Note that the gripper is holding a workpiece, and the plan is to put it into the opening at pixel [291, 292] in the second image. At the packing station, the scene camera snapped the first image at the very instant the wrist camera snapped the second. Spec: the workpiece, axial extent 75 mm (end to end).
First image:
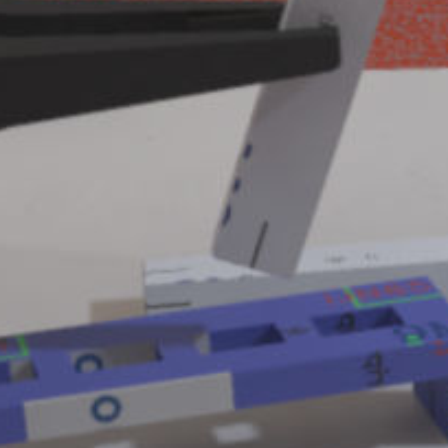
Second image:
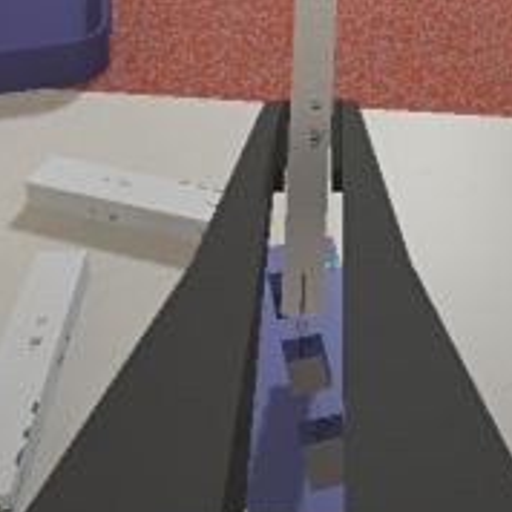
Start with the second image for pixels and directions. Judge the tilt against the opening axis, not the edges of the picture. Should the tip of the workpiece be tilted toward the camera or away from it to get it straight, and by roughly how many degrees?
Away from the camera, 21°

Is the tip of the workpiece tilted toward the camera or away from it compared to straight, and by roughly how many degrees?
Toward the camera, 21°

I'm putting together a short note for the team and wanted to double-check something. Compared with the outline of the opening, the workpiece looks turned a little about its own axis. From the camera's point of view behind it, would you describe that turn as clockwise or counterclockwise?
Clockwise

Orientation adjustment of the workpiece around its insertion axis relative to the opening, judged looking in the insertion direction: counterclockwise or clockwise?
counterclockwise

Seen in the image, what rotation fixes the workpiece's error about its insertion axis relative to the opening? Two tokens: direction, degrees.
anticlockwise 13

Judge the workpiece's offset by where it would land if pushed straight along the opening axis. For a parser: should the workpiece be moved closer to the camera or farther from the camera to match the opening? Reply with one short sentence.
It should be moved farther from the camera.

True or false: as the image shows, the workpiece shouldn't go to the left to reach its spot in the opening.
False

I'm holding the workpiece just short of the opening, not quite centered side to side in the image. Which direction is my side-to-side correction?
Leftward.

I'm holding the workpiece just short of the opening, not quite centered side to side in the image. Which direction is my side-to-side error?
Rightward.

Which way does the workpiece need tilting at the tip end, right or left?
Right
